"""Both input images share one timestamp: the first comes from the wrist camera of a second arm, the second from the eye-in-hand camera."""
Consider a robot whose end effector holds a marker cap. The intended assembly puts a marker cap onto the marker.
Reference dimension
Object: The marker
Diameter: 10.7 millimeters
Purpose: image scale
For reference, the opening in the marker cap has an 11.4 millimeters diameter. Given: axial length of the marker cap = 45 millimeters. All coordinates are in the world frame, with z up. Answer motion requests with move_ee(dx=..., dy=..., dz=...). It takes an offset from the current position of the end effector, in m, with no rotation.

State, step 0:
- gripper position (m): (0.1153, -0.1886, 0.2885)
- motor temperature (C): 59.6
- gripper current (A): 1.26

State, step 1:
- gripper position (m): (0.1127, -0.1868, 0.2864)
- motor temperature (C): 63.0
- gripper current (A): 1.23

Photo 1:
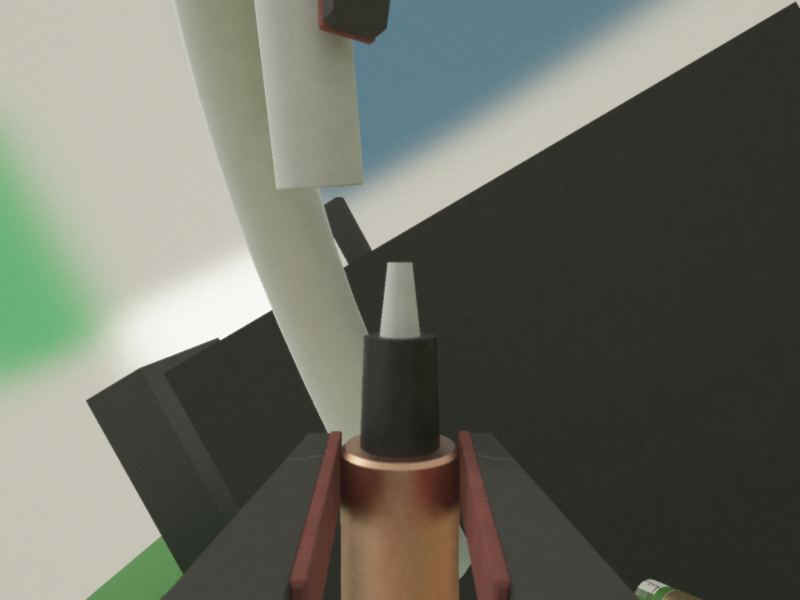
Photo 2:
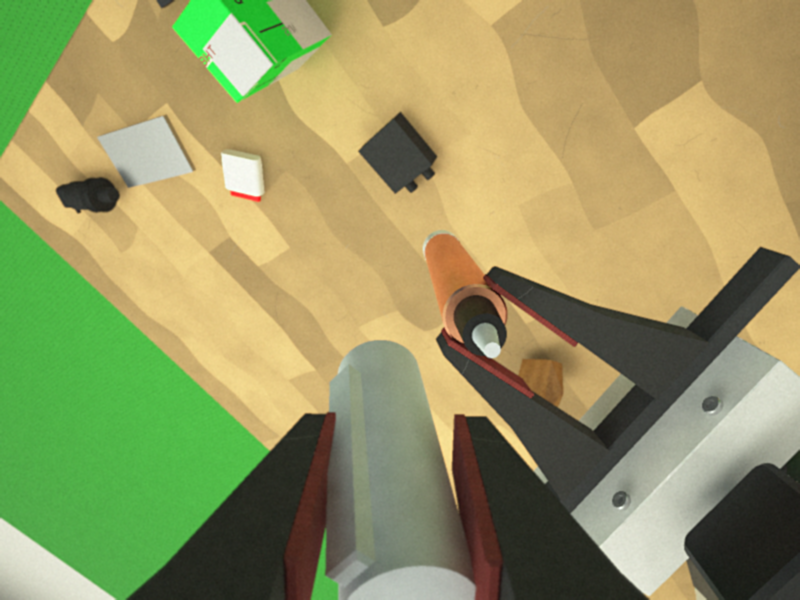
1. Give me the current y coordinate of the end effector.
-0.1868 m
